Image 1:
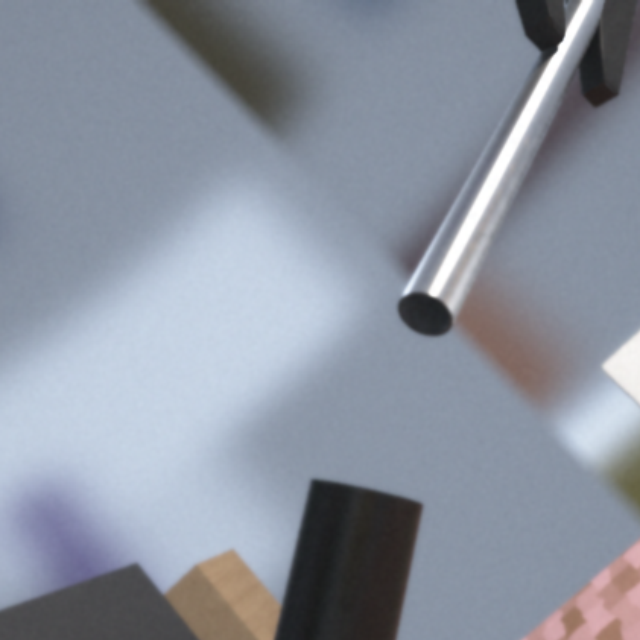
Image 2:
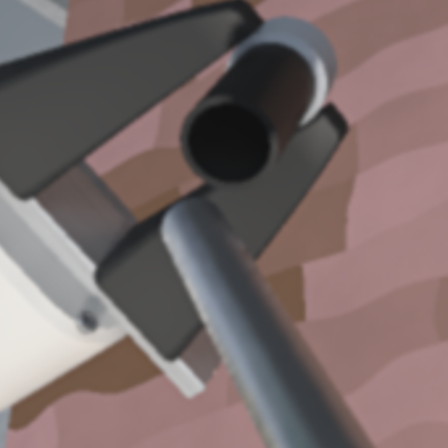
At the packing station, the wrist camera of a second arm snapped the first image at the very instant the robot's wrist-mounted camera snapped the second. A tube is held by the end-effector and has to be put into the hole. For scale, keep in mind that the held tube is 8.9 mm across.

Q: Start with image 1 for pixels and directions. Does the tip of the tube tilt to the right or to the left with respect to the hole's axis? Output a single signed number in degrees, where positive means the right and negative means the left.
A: -12
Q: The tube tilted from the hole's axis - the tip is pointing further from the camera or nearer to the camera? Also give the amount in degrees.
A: 26 degrees nearer
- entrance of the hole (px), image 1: (366, 492)
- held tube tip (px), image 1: (424, 314)
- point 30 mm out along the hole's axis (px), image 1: (408, 297)
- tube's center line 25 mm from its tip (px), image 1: (475, 219)
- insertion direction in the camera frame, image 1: [-0.22, 0.96, -0.17]
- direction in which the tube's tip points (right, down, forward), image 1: [-0.41, 0.73, -0.55]
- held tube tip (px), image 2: (193, 227)
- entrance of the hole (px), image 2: (229, 143)
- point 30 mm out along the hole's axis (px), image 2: (171, 220)
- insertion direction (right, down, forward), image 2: [0.10, -0.30, 0.95]
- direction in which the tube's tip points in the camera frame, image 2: [-0.37, -0.20, 0.91]
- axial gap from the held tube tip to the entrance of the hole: 28.2 mm
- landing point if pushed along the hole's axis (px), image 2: (244, 154)
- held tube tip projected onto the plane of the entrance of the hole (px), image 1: (386, 497)
